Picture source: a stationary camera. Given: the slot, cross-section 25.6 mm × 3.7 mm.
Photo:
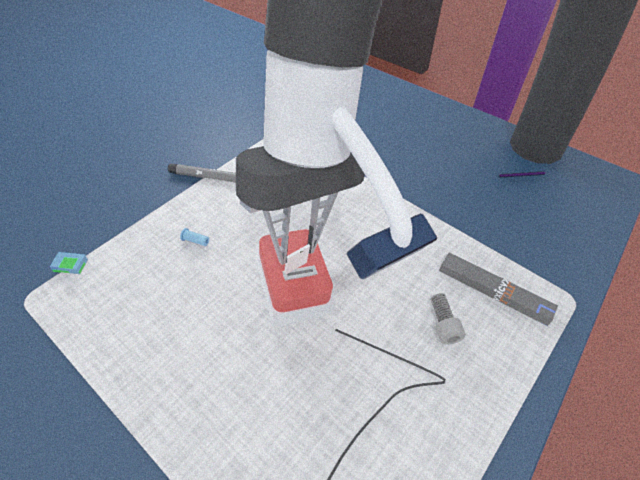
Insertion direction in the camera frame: [-0.11, 0.66, 0.74]
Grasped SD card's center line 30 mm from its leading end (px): (298, 252)
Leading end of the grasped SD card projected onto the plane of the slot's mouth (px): (295, 271)
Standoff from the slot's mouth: 6.0 mm
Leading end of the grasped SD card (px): (295, 267)
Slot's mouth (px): (300, 272)
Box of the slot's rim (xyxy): [286, 268, 313, 276]

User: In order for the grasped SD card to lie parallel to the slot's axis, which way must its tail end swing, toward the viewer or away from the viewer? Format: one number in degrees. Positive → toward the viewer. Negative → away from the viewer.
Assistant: -8.6

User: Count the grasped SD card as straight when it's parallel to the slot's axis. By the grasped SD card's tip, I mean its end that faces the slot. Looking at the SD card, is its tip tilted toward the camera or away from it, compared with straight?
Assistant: away
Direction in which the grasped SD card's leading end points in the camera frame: [-0.13, 0.54, 0.83]
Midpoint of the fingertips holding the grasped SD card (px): (296, 257)

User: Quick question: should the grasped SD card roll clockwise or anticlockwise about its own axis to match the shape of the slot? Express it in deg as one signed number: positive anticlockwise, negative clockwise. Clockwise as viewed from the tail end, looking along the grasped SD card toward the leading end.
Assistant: -20.6

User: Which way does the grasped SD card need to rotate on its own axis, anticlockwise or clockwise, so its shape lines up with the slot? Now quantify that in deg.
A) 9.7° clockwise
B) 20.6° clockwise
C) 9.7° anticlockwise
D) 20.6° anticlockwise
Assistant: B
